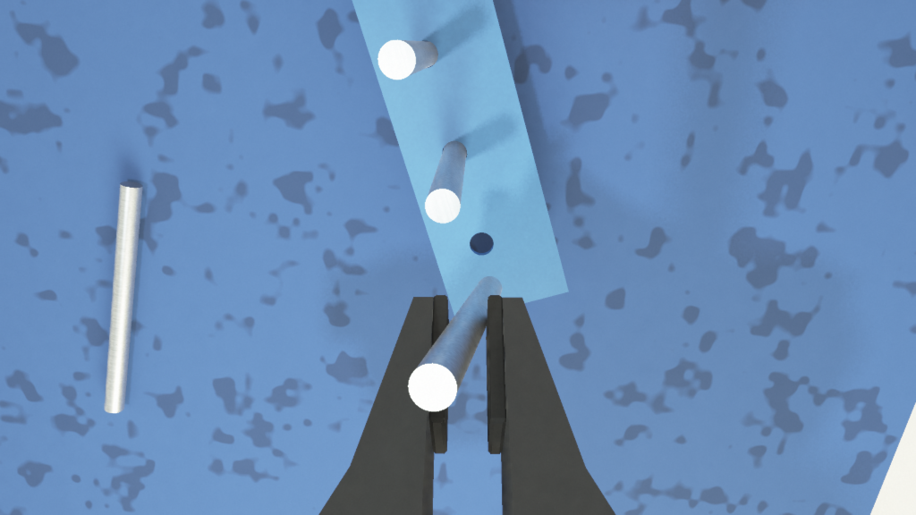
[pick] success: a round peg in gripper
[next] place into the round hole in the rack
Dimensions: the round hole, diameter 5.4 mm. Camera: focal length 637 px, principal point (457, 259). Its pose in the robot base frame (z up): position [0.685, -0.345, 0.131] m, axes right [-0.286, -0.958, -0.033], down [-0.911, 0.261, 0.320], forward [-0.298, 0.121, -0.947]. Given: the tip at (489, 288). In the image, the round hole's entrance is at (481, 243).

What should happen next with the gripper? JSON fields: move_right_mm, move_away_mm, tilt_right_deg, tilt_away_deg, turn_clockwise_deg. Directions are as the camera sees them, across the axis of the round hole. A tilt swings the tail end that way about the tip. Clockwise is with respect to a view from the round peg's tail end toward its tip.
{"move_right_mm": -1.5, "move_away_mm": -5.0, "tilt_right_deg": 6, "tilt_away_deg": 12, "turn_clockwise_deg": 0}
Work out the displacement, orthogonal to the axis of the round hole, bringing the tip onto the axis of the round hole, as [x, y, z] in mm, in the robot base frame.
[5.2, 0.2, 0.0]
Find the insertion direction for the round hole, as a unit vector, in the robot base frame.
[0.00, 0.00, -1.00]
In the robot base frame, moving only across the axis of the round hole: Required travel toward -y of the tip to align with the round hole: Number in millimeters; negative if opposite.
-0.2
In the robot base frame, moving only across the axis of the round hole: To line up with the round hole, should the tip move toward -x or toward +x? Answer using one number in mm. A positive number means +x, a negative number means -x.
+5.2
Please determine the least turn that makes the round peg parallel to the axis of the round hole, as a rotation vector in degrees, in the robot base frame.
[3, -13, 0]
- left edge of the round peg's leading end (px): (477, 288)
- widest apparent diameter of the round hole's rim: 24 px
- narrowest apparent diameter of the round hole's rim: 23 px
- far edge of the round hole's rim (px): (481, 255)
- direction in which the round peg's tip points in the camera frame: [0.14, -0.11, 0.98]
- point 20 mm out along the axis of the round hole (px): (481, 274)
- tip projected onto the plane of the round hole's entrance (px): (488, 265)
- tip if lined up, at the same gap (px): (481, 265)
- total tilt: 14°
